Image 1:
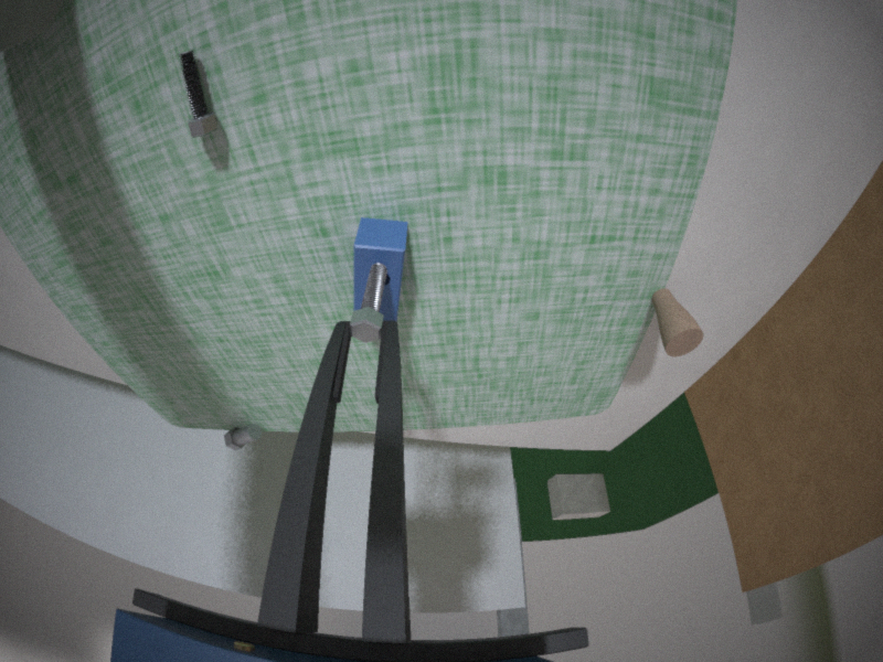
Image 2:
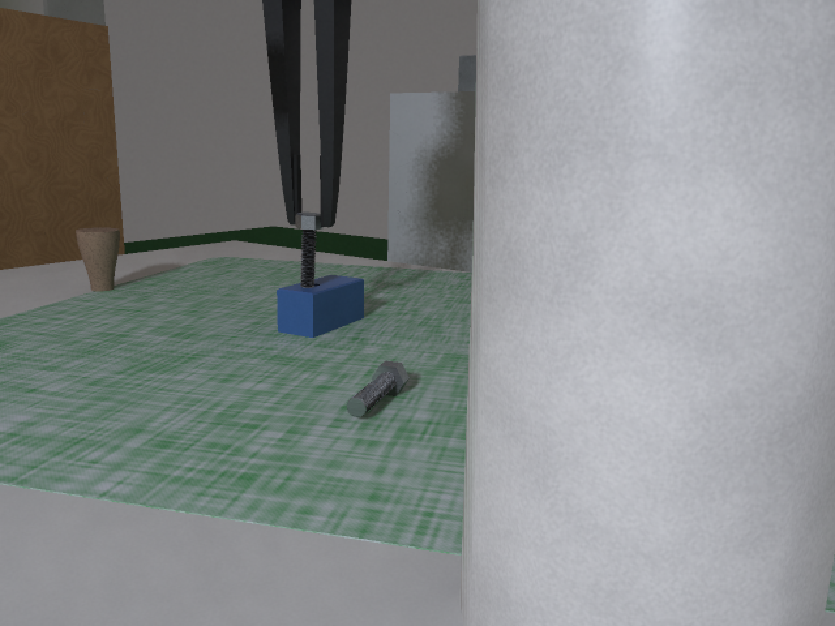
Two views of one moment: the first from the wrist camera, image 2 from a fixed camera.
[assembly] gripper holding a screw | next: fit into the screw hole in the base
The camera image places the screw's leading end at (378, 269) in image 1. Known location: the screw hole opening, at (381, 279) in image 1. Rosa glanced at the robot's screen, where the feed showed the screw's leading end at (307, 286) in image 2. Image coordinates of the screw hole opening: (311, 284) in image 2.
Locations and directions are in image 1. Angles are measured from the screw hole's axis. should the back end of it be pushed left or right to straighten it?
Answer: right
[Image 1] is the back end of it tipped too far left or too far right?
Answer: left
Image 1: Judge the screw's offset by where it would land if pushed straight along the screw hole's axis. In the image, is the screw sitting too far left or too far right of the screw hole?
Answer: Left
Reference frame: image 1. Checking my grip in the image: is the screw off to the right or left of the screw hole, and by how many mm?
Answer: Left, 2.0 mm
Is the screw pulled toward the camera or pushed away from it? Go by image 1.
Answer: pulled
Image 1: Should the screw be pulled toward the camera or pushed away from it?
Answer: pushed
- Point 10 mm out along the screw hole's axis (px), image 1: (379, 293)
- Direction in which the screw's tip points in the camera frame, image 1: [0.03, -0.75, 0.66]
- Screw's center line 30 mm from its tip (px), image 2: (309, 231)
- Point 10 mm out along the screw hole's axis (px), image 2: (311, 267)
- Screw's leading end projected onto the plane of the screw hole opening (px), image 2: (307, 287)
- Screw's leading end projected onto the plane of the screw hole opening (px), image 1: (379, 268)
